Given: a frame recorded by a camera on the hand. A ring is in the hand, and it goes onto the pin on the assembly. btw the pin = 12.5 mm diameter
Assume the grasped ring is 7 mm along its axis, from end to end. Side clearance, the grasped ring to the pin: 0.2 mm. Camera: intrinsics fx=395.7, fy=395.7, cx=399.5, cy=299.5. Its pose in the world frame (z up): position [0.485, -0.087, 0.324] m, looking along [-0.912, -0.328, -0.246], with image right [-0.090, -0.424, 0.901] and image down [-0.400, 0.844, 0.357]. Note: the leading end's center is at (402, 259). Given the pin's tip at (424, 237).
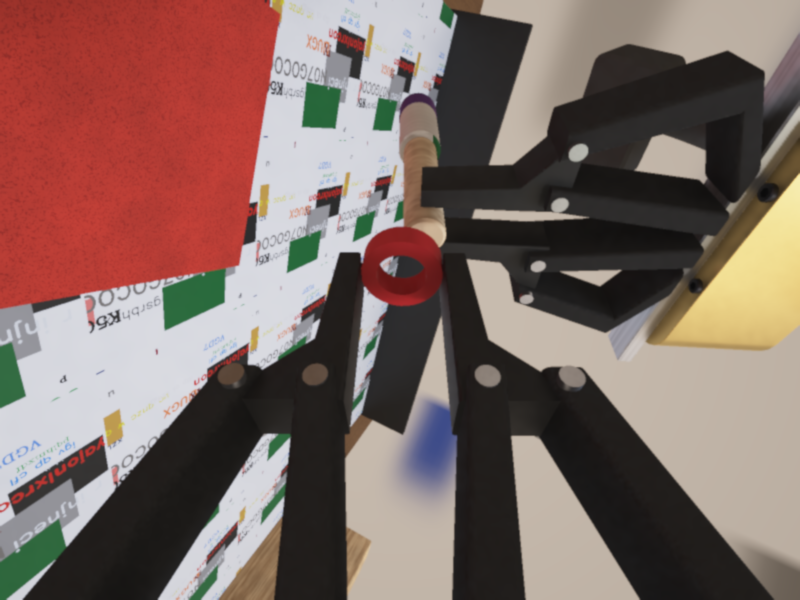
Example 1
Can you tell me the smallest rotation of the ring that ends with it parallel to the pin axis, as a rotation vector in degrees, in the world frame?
[2, -3, 4]
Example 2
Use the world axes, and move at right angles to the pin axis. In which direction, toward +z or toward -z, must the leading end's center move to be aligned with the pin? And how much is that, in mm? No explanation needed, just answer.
+z, 6 mm
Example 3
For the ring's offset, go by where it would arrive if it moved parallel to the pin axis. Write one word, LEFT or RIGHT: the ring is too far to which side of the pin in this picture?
LEFT
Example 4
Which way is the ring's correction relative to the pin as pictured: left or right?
Right
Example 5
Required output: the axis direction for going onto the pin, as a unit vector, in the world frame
[-0.34, -0.84, -0.42]
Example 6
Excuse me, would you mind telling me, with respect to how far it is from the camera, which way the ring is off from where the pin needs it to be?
Too near the camera
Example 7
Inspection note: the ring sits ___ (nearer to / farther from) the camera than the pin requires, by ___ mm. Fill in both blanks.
Nearer to, 2 mm
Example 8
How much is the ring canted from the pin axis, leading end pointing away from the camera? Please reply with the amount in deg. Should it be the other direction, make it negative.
4
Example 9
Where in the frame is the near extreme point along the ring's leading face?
(401, 225)
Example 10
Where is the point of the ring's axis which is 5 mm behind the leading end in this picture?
(401, 270)
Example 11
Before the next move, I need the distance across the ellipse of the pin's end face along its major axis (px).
37 px
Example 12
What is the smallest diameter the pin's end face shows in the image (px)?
30 px
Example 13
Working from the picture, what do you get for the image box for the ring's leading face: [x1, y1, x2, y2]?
[364, 225, 441, 288]
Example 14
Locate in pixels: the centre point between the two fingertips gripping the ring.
(401, 273)
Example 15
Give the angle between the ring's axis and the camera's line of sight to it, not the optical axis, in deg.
37°
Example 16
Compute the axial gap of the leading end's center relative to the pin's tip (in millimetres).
12 mm
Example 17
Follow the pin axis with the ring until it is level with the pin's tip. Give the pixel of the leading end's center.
(402, 232)
